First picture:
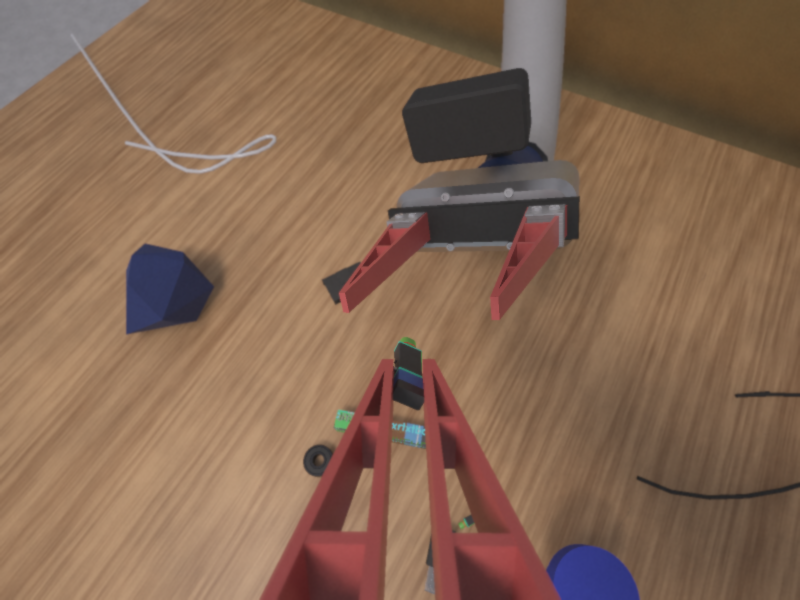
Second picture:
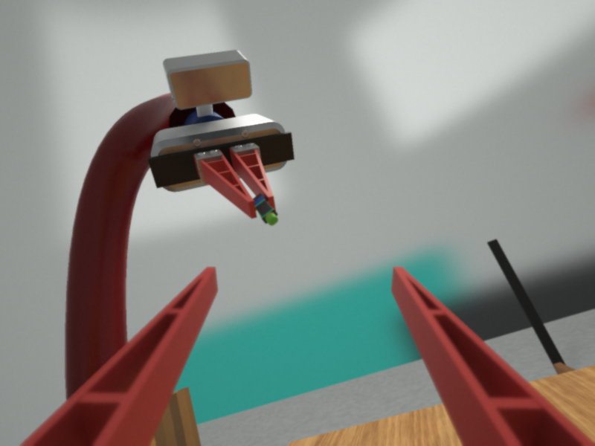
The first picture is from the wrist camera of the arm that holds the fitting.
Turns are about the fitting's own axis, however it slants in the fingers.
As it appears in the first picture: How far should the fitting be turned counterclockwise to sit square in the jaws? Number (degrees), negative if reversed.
25.9
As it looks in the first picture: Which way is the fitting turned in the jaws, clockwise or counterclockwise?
clockwise
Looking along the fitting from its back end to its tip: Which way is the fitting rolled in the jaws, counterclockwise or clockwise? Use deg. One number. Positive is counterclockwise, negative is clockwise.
-25.9
